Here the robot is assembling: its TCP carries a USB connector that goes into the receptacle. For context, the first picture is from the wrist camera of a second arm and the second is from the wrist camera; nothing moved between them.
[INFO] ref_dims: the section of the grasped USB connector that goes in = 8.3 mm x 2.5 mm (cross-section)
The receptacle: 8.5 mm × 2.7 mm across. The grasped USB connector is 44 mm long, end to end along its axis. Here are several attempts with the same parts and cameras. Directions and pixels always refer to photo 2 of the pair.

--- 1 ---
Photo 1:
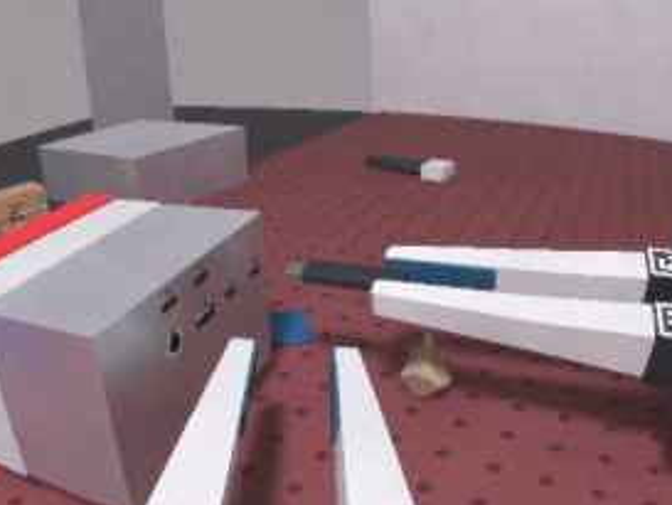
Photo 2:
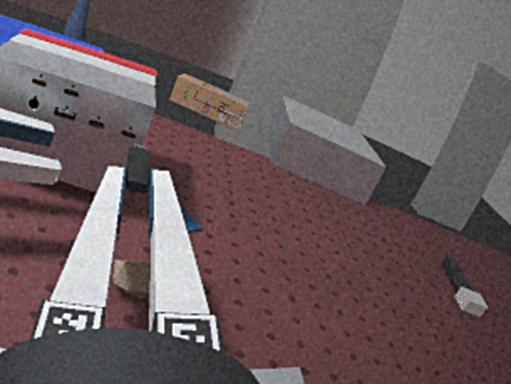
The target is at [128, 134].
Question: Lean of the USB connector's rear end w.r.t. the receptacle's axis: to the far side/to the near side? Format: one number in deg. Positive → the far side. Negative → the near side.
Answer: 0
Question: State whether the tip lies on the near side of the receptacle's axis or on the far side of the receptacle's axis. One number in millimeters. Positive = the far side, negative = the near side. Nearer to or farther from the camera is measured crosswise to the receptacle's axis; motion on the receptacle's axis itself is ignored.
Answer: 2.4
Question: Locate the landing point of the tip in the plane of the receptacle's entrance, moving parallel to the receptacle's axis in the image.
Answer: [139, 139]

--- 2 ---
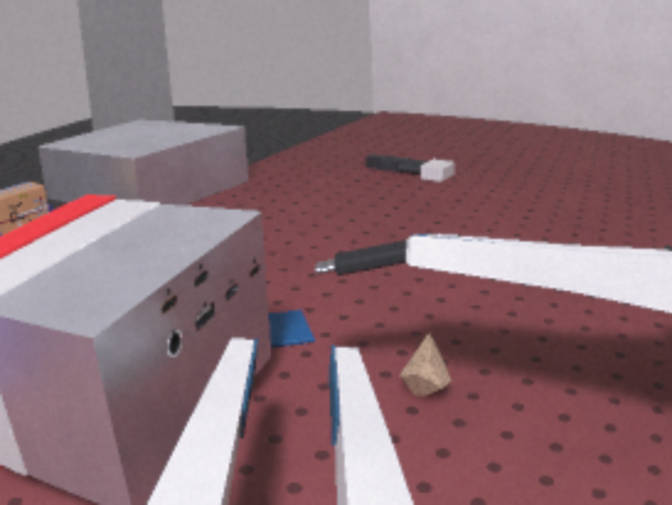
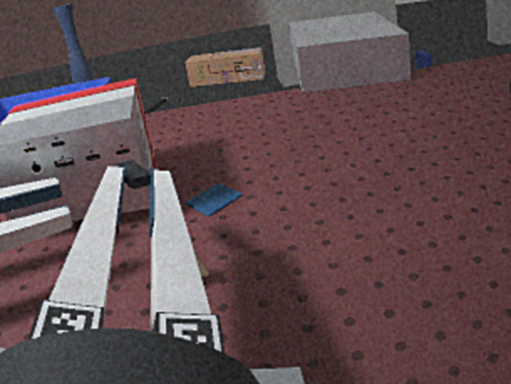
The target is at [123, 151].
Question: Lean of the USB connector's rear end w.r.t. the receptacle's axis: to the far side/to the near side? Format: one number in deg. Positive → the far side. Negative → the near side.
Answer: -17
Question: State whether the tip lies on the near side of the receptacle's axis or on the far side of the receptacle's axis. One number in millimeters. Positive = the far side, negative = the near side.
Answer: -3.4
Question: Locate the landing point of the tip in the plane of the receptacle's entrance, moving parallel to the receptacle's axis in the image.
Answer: [125, 146]
